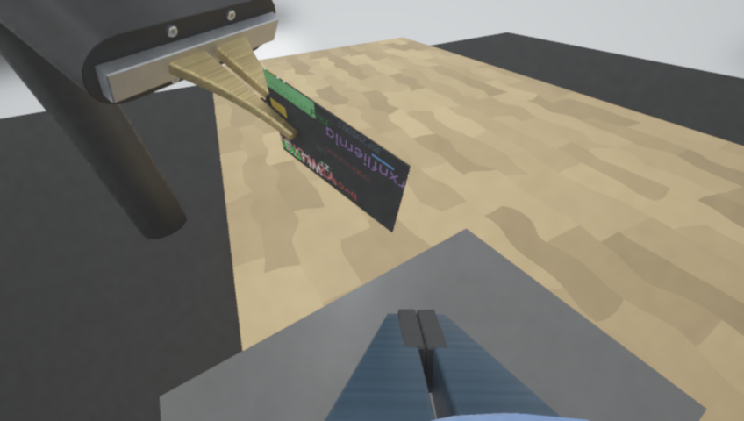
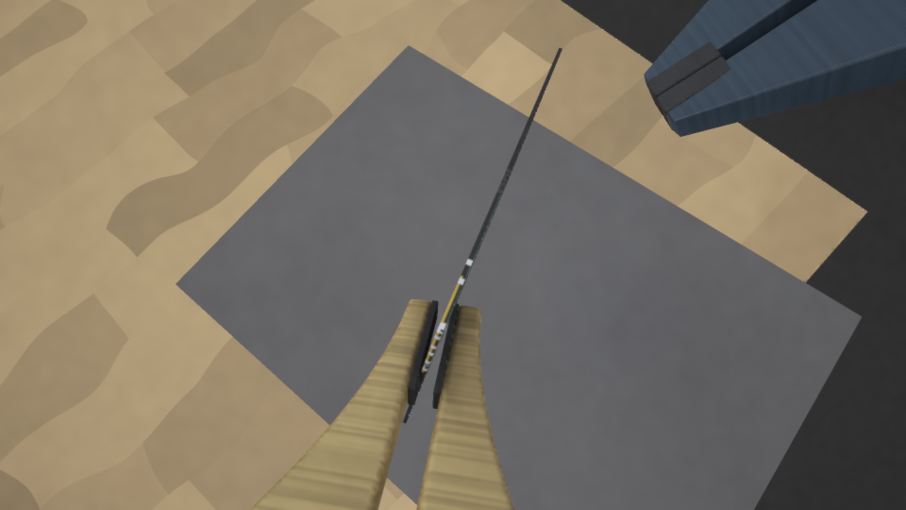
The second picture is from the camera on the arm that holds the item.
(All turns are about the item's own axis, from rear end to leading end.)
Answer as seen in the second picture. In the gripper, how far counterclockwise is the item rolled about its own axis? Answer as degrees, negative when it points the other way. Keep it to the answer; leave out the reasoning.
-11

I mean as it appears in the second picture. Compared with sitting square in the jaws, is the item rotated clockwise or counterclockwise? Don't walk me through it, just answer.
clockwise
